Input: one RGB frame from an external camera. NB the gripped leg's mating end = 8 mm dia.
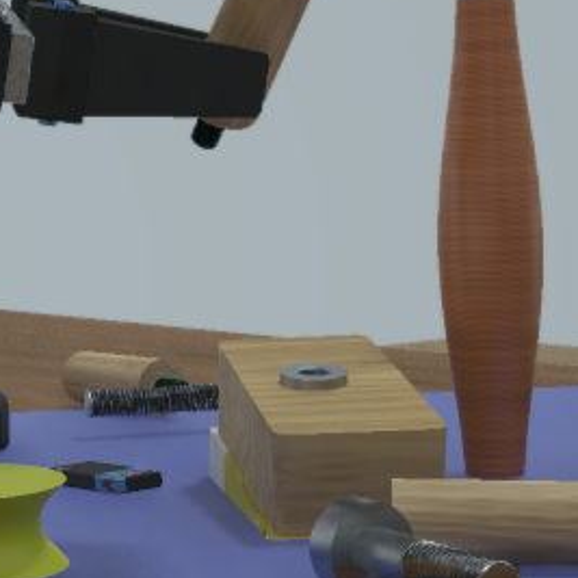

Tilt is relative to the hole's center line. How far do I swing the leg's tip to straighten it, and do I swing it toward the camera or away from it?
27°, toward the camera
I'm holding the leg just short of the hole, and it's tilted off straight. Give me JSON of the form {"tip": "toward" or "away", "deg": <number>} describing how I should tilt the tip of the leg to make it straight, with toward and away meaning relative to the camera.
{"tip": "toward", "deg": 27}
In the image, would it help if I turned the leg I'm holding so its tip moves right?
Yes
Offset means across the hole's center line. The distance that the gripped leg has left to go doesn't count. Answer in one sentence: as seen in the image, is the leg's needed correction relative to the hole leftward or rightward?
Its needed correction is rightward.
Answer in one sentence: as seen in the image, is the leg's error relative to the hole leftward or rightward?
Its error is leftward.
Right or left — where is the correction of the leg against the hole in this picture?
Right
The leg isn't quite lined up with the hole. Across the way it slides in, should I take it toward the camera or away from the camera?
away
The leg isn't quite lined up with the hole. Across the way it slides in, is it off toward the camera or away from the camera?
toward
